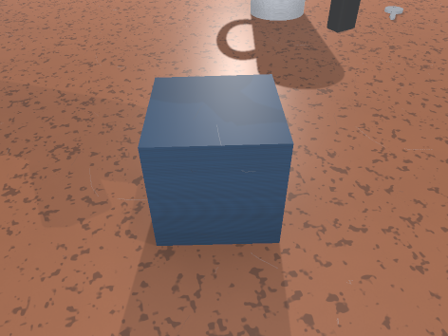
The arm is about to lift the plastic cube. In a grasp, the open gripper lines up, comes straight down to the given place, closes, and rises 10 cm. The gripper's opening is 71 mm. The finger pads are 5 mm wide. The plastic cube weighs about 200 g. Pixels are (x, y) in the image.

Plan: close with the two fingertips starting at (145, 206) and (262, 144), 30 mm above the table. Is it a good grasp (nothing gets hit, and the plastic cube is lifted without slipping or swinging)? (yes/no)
no
